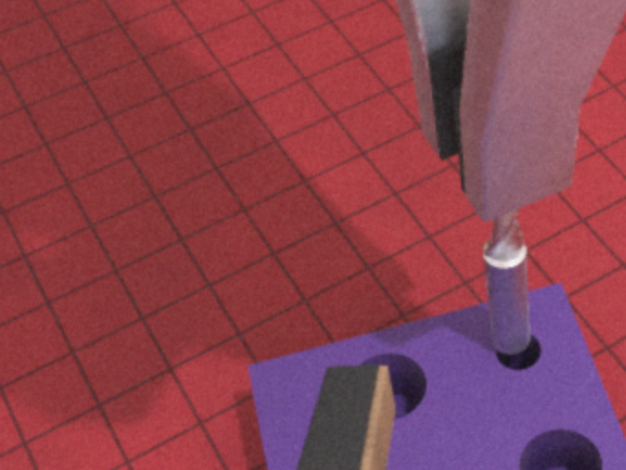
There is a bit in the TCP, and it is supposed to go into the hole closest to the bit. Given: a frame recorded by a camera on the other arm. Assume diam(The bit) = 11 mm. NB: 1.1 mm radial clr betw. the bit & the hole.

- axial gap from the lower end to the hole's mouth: 1.3 mm
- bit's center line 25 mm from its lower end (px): (507, 288)
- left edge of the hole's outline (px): (495, 352)
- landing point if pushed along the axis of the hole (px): (511, 342)
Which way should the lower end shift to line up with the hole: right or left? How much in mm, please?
1.9 mm right
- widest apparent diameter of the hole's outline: 46 px
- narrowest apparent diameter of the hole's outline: 38 px
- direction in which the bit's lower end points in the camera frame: [0.02, 0.53, 0.85]
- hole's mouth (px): (518, 350)
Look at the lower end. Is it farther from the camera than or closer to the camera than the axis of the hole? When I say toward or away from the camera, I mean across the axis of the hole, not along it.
farther
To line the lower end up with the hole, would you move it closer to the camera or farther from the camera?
closer
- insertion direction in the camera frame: [0.02, 0.53, 0.85]
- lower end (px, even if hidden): (511, 340)
